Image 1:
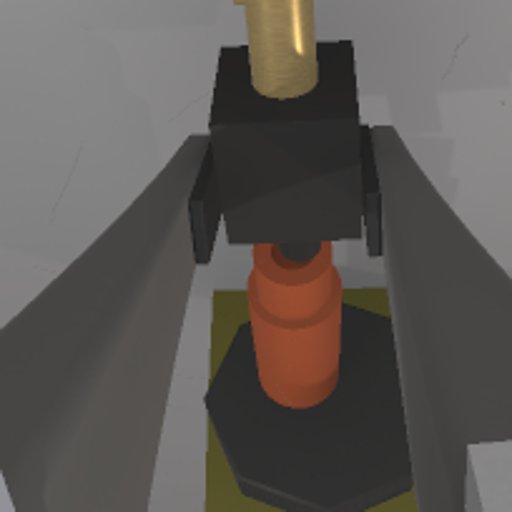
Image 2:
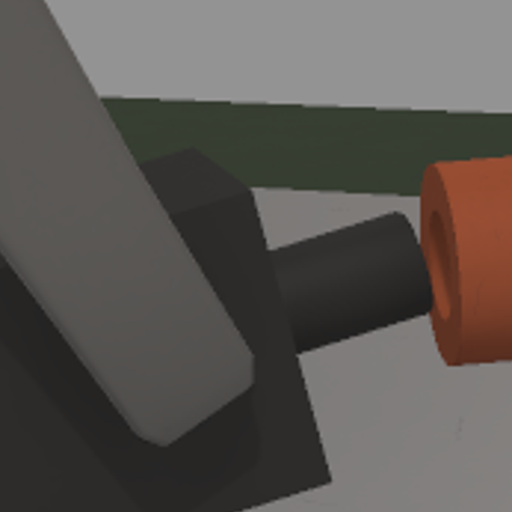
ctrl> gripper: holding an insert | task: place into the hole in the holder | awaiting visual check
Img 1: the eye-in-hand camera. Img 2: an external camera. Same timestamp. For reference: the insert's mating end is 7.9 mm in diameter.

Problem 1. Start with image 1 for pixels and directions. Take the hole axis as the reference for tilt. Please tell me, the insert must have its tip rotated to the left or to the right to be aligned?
To the left.

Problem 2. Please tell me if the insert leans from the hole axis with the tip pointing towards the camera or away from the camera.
Towards

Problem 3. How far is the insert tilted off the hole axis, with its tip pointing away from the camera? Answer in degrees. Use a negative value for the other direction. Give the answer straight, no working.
-11.7

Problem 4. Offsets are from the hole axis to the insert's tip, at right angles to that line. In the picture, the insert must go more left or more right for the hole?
More left

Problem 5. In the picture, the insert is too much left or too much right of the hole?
Too much right
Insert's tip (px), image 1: [300, 247]
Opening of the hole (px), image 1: [292, 251]
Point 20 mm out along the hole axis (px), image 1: [289, 185]
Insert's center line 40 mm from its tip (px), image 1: [283, 62]
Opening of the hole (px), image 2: [440, 264]
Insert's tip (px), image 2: [415, 261]
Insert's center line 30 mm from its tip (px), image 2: [29, 382]
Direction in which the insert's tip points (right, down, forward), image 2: [0.95, -0.28, 0.12]
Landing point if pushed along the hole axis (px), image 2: [436, 259]
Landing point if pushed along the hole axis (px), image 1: [300, 251]
